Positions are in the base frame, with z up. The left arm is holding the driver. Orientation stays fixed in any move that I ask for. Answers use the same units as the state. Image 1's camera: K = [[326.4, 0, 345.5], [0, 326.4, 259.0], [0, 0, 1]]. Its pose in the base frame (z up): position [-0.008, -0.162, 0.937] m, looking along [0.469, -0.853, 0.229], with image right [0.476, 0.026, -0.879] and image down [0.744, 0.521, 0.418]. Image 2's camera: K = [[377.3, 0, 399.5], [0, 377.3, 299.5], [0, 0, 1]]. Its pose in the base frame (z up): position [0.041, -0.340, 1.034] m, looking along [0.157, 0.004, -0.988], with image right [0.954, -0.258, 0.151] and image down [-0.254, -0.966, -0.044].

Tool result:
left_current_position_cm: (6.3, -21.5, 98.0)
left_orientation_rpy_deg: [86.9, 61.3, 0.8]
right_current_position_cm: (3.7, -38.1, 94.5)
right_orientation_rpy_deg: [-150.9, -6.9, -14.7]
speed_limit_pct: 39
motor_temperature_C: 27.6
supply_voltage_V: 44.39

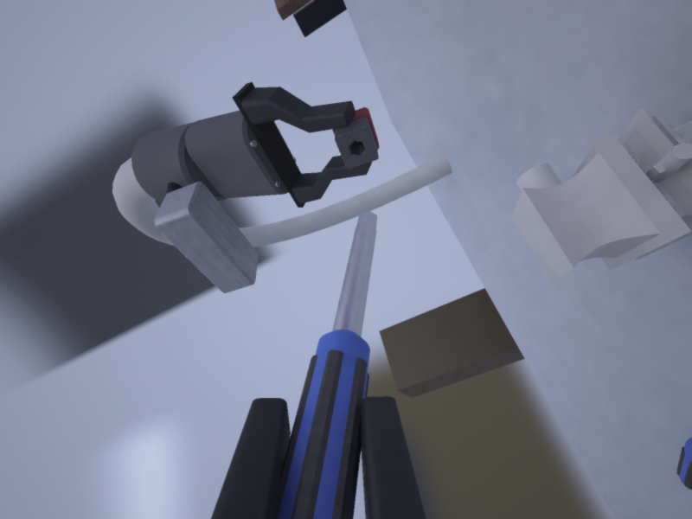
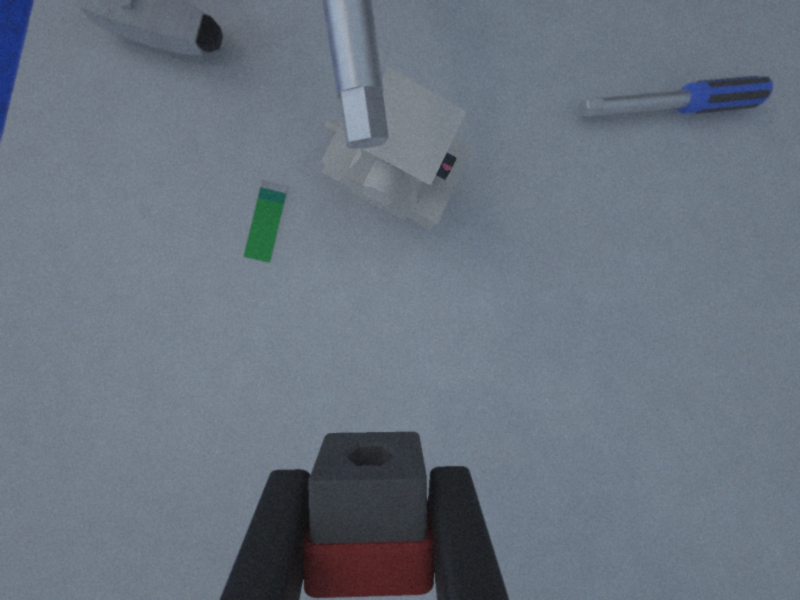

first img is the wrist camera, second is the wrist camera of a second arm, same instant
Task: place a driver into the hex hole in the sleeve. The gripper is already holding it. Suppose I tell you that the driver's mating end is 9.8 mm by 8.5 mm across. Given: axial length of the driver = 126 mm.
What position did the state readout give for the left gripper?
(6.3, -21.5, 98.0)
